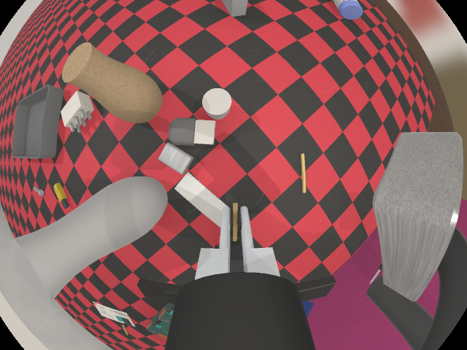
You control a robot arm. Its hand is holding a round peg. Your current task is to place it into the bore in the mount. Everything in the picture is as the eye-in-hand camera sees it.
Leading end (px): [234, 239]
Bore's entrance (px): [243, 246]
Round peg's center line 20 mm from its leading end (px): [235, 223]
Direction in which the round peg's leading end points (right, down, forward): [0.00, 0.94, 0.35]
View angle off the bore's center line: 60°
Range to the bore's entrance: 16.9 cm
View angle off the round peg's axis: 48°
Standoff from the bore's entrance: 7.3 mm
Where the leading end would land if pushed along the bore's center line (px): [234, 246]
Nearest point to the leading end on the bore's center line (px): [243, 240]
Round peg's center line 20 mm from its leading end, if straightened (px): [235, 220]
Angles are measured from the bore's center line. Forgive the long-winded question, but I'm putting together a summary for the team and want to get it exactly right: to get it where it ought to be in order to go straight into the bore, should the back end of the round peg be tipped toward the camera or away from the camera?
Away
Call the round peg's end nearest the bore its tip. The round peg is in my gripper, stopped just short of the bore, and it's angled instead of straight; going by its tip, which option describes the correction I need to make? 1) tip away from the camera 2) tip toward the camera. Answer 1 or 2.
2
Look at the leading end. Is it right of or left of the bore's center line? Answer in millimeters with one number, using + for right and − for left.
-8.7
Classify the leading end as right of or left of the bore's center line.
Left
